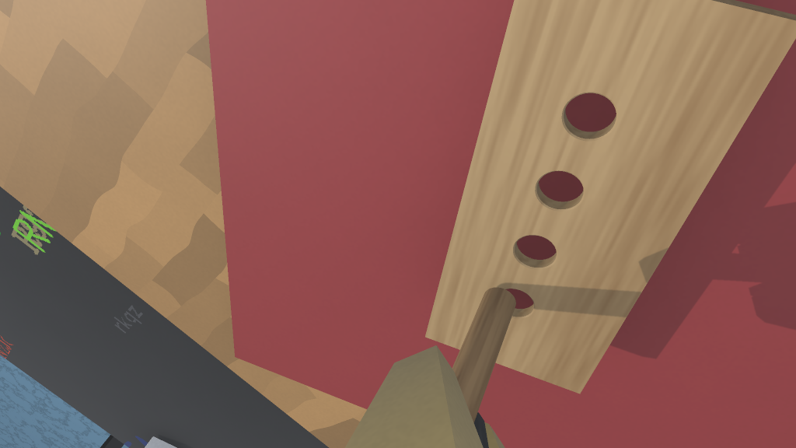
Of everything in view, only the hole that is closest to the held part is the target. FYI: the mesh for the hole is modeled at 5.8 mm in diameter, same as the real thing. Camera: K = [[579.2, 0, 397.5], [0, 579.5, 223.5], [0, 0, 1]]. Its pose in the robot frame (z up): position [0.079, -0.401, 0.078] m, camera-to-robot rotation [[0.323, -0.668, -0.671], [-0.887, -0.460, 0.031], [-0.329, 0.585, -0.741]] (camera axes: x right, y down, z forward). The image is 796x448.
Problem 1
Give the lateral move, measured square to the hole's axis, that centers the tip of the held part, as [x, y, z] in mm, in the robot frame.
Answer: [-0.6, -2.5, 0.0]
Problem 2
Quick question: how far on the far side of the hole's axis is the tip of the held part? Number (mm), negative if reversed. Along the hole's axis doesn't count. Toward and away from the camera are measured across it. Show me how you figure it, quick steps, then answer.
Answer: Tip at [499, 300], hole at [514, 303]
Gap along the axis ≈ 1.5 mm
Pushed straight in, it lands at [501, 293]
Its miss has a component of 6.0 px to the near side
Scale that way ≈ 4.69 px/mm
Offset = 6.0 / 4.69 = 1.3 mm
So: -1.3
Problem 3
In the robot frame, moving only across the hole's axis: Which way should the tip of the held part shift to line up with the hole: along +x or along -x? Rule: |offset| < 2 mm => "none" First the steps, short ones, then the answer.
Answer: Move right ≈ 2.2 mm, along [0.27, -0.96, 0.00]
Move to the far side ≈ 1.3 mm, along [-0.96, -0.27, 0.00]
x: 2.2 × 0.27 + 1.3 × -0.96 = -0.7 mm
So: none
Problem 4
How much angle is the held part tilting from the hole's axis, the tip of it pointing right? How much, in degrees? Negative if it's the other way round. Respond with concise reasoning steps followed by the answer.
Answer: Tip at [499, 300]
10 mm back along its center line: [481, 346]
If it were straight, that would be at [485, 350]
The difference has a component of 4.5 px left
At about 7.47 px/mm, that's 4.5 / 7.47 = 0.6 mm
Its rear end leans asin(0.6 / 10) = 3° that way, so its tip points right
So: 3
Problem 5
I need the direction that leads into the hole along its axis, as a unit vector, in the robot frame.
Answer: [0.00, 0.00, -1.00]
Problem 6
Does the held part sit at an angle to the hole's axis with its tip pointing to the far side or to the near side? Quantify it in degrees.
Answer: Far side, 3°
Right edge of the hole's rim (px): [533, 309]
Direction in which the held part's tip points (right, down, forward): [0.38, -0.52, 0.76]
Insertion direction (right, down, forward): [0.33, -0.59, 0.74]
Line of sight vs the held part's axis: 42°
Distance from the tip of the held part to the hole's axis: 2.6 mm
